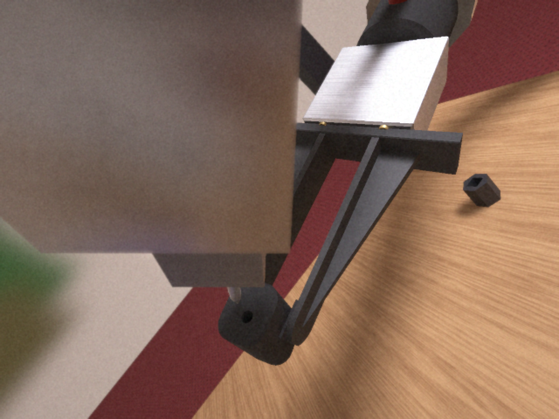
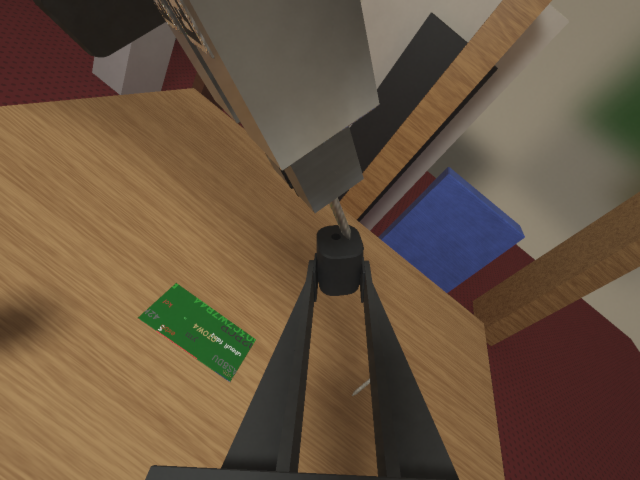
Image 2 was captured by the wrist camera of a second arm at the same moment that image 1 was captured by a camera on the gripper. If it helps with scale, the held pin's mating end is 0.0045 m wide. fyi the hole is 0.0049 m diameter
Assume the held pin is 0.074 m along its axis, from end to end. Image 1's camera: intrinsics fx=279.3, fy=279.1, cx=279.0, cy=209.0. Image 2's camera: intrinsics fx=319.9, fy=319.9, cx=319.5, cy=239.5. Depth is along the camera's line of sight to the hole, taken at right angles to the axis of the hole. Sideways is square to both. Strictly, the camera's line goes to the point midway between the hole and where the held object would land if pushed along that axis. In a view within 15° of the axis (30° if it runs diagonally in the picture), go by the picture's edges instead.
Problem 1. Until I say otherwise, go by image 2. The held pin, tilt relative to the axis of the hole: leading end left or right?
Right
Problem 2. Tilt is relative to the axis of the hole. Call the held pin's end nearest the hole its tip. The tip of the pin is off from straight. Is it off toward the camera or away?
away
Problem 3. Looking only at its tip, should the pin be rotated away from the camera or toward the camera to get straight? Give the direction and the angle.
Toward the camera, 13°
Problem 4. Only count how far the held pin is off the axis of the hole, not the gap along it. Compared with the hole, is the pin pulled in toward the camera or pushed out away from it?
Pulled in
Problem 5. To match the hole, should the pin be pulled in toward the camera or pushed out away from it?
Pushed out
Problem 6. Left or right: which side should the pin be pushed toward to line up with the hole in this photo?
left
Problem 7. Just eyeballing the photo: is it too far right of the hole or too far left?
It's too far right.
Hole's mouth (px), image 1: (247, 316)
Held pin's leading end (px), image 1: (237, 303)
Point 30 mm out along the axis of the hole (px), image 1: (205, 282)
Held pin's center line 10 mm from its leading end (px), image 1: (234, 291)
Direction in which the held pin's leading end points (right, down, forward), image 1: [0.00, 0.67, 0.74]
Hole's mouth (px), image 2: (335, 236)
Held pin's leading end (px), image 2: (349, 239)
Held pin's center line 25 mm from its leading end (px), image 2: (336, 207)
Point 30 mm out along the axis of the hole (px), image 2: (338, 186)
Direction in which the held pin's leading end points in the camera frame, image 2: [0.31, 0.56, 0.77]
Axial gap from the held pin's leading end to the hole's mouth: 1 mm
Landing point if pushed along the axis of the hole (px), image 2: (349, 240)
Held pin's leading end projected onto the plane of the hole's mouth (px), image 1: (238, 303)
